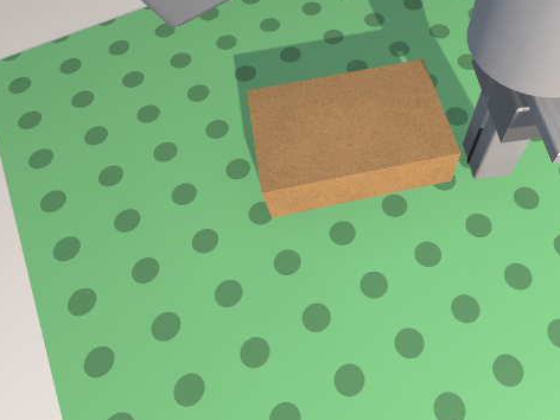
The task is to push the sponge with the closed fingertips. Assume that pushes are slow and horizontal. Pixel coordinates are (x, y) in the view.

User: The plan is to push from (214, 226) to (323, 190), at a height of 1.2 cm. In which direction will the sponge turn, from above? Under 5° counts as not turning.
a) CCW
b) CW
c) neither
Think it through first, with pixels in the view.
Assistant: In the view, it goes mostly right.
The center of mass is at (349, 136).
The push's line passes below the center of mass.
Pushing right, below the center of mass, turns it counterclockwise.
Answer: a
